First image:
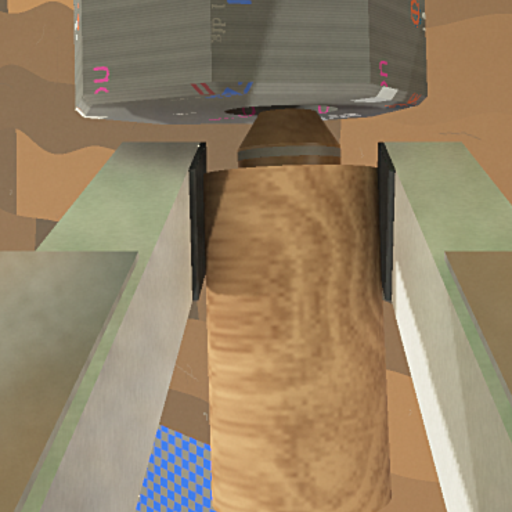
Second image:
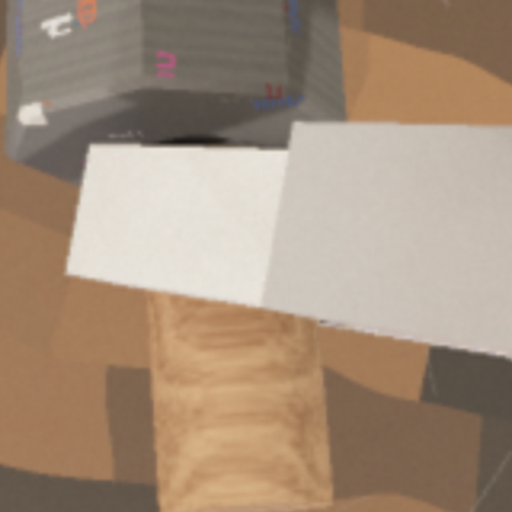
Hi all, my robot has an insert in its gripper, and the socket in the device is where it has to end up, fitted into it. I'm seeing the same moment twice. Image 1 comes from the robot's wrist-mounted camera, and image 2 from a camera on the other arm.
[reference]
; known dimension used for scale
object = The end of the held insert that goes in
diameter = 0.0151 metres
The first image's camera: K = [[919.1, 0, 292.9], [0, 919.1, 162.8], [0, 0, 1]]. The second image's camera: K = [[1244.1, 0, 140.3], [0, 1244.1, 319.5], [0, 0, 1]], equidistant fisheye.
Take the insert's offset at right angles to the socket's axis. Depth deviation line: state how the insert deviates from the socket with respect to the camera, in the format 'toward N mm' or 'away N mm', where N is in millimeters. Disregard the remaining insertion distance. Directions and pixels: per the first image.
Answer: toward 4.1 mm
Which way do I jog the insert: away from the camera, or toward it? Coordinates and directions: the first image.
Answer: away
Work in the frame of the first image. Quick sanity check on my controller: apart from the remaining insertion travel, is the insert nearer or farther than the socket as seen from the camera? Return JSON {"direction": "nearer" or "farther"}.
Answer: {"direction": "nearer"}
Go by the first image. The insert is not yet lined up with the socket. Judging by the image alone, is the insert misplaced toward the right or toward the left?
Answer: Toward the right
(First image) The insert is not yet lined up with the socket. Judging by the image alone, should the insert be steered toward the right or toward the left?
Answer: Toward the left
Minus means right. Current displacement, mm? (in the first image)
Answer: -1.0 mm
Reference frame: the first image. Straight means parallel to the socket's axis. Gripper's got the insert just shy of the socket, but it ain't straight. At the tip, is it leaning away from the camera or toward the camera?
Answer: Away
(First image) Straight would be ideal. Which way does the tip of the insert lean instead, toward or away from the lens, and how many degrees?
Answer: Away from the lens, 3°
